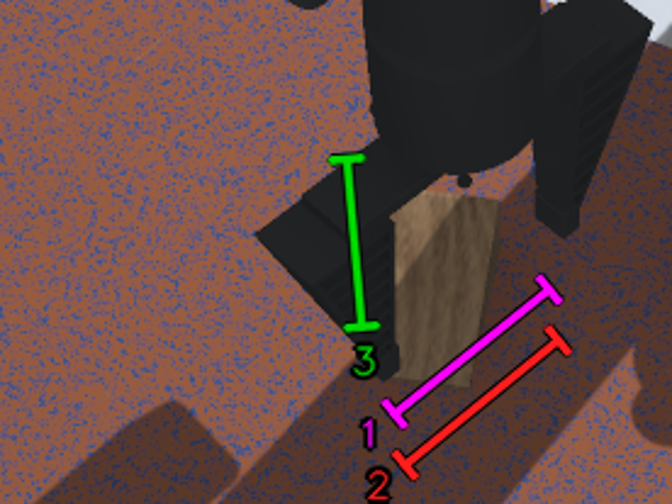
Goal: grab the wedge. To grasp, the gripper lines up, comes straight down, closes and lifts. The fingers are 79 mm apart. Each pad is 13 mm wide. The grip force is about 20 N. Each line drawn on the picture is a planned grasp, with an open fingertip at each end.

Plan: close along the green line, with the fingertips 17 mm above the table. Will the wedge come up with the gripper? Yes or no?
No
